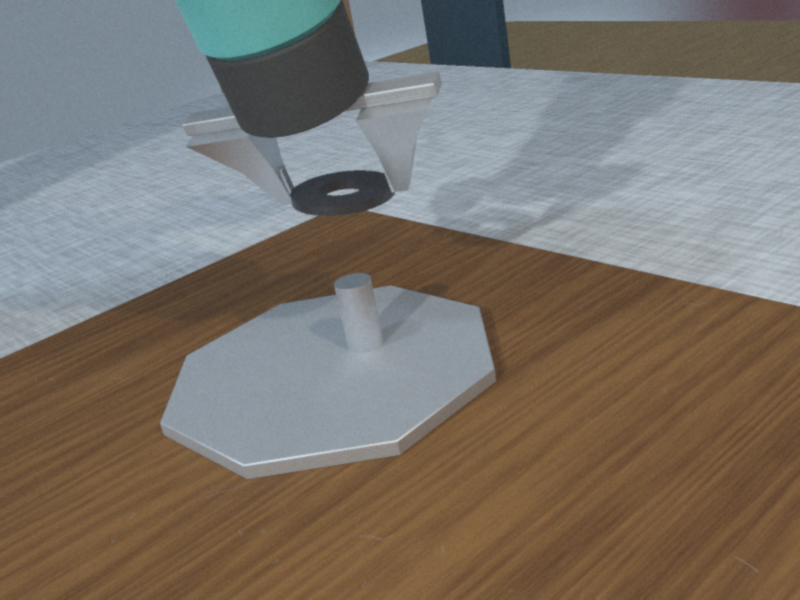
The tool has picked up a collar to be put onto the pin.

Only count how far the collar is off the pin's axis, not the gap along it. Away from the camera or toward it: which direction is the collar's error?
Away from the camera.

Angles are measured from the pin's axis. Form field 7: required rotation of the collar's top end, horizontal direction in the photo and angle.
Left, 4°

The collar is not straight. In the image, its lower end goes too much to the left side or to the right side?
left

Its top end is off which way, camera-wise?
Toward the camera.

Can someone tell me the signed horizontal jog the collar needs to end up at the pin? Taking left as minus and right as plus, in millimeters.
-4.0 mm

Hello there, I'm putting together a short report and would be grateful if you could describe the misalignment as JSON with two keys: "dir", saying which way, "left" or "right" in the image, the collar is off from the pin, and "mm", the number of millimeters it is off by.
{"dir": "right", "mm": 4.0}

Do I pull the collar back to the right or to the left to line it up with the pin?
left
